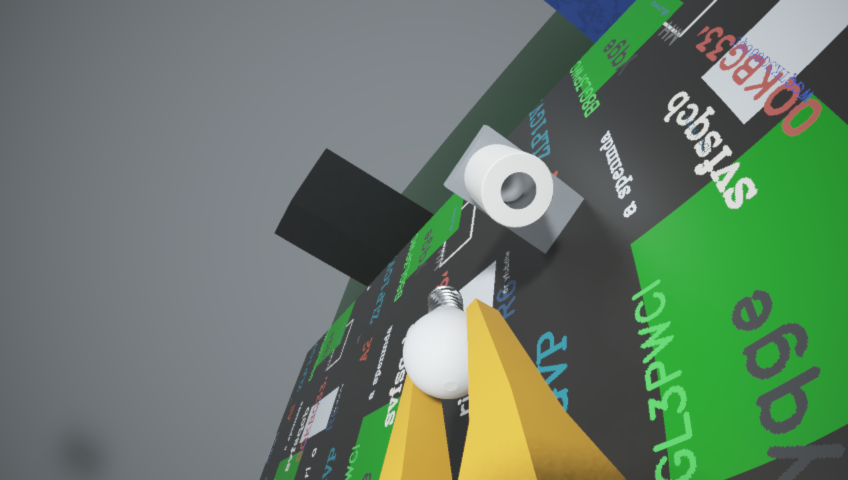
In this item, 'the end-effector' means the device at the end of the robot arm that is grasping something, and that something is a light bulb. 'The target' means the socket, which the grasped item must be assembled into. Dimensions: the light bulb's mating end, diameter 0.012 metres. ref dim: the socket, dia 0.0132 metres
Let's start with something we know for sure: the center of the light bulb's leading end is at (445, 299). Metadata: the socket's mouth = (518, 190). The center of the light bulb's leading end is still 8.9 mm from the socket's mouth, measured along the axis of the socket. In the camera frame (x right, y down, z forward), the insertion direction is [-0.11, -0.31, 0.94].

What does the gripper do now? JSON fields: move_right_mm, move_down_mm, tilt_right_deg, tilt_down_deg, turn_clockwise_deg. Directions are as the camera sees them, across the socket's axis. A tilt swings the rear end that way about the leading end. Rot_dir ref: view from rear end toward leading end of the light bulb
{"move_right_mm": 26.6, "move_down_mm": -35.0, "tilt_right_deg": 7, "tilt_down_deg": -10, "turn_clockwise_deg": 0}

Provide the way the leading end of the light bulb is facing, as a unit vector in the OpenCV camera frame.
[0.00, -0.46, 0.89]

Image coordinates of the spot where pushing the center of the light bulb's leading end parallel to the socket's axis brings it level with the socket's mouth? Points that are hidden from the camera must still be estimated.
(441, 288)

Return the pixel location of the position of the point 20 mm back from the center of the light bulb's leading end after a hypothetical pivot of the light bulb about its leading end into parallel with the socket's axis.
(455, 328)

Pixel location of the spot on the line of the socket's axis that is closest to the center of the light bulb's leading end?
(527, 196)
